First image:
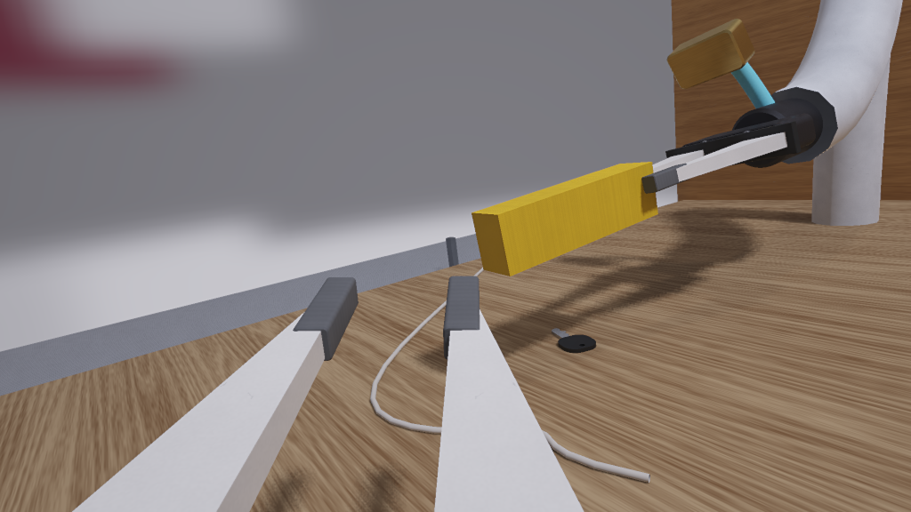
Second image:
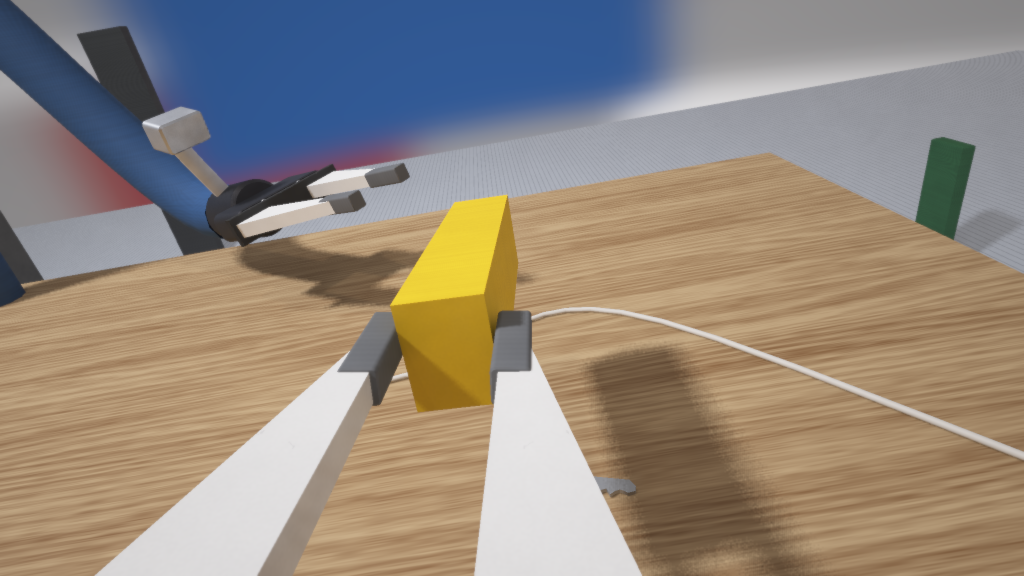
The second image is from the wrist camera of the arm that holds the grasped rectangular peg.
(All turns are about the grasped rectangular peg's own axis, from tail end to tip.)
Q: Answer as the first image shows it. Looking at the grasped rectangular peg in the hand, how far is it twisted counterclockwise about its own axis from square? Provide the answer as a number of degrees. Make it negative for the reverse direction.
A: -7
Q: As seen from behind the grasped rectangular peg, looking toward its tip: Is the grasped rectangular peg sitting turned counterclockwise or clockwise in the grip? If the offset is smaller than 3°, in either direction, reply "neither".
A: Counterclockwise
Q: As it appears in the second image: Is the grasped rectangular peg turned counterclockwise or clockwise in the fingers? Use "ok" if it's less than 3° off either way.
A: Counterclockwise
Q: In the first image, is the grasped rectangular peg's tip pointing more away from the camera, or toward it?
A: Toward
